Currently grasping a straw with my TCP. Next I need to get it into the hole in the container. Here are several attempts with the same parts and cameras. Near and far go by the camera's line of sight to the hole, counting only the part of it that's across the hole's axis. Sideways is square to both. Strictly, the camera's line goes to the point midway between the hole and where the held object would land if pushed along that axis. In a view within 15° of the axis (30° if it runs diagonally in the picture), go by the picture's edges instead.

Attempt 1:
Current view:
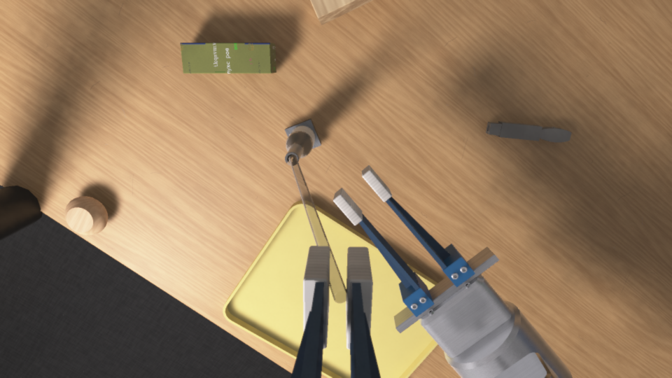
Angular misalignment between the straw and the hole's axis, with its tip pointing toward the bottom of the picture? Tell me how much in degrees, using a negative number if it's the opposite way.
-6

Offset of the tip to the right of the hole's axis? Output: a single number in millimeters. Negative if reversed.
1

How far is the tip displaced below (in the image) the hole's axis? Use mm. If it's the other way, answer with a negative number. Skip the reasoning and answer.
-2
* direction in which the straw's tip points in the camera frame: [-0.21, -0.39, 0.90]

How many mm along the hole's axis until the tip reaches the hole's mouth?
Unclear from nearly end-on: probably 0 to 15 mm. A side view would settle it.

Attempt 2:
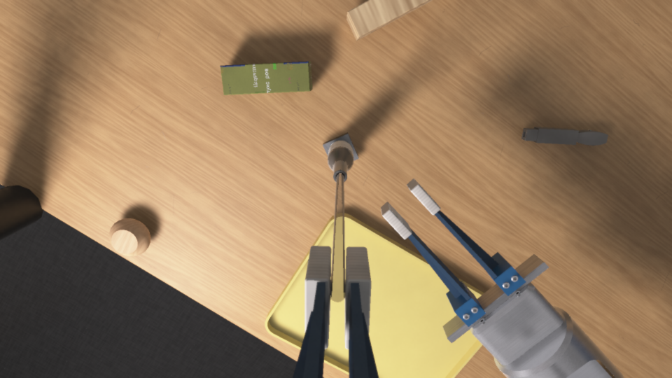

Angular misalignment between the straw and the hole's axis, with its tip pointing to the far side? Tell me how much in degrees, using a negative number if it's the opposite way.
0

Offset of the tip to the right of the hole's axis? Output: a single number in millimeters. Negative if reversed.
0

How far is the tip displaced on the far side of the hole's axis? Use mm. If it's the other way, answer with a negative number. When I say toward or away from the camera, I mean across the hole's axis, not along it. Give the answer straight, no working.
0
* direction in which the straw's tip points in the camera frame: [0.02, -0.30, 0.96]

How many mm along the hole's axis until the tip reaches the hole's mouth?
Unclear at this size: probably 0 to 12 mm. A closer look would help.

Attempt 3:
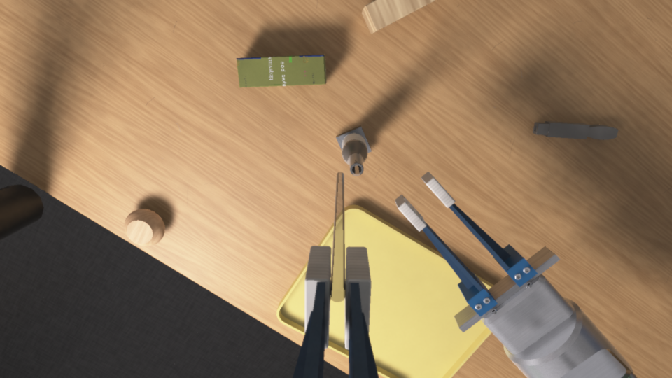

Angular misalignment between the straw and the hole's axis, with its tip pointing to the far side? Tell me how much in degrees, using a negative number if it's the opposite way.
1

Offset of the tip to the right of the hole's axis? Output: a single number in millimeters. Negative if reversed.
-12

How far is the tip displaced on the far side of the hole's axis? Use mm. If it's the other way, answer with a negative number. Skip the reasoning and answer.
1
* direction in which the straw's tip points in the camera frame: [0.02, -0.31, 0.95]

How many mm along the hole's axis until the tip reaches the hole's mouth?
Unclear at this size: probably 0 to 19 mm. A closer look would help.

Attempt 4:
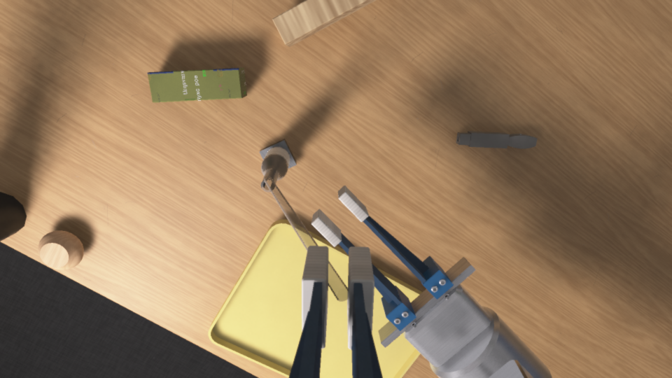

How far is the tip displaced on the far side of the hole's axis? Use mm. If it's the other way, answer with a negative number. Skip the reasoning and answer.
-6
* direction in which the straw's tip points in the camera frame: [-0.32, -0.29, 0.90]
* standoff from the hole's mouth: 6 mm

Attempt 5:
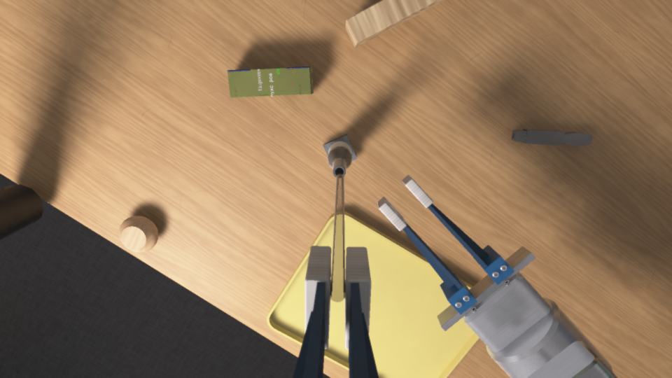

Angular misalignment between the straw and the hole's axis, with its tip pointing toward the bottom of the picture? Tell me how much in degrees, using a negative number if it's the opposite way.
-2

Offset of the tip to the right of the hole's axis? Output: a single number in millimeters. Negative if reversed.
1

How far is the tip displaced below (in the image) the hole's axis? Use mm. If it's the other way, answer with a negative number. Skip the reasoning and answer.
-1
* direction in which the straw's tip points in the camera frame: [0.02, -0.30, 0.96]

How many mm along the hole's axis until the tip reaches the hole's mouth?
Unclear from nearly end-on: probably 1 to 34 mm. A side view would settle it.

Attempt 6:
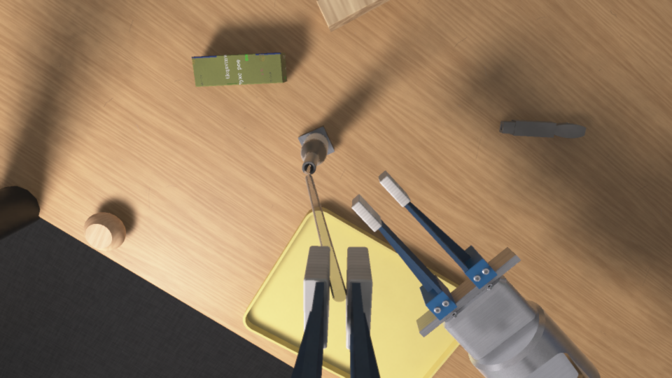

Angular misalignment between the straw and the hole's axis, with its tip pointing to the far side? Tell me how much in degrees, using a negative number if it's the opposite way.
3

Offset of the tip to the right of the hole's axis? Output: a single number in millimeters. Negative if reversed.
2

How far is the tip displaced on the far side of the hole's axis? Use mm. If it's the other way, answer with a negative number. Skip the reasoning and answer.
7
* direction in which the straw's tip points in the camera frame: [-0.13, -0.29, 0.95]

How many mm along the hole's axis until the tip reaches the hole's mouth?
Unclear at this size: probably 0 to 11 mm. A closer look would help.
